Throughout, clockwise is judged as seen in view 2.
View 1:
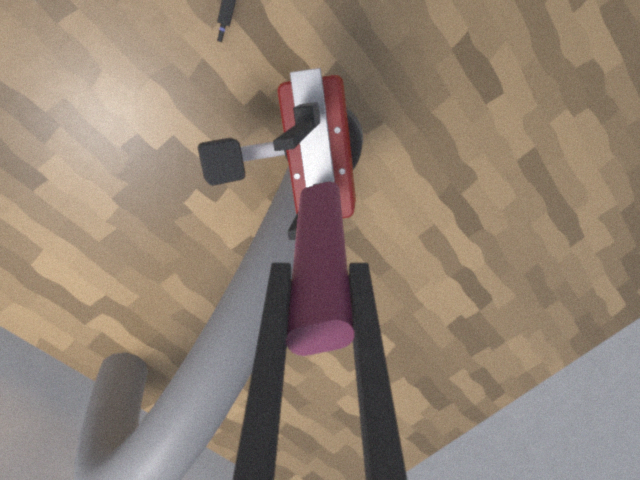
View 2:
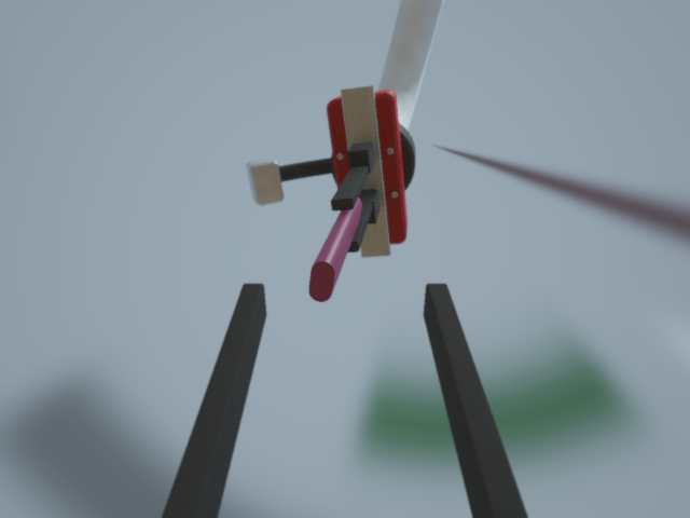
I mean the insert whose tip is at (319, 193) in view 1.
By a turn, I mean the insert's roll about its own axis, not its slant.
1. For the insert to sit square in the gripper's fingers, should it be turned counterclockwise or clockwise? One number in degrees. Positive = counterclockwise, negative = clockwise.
15
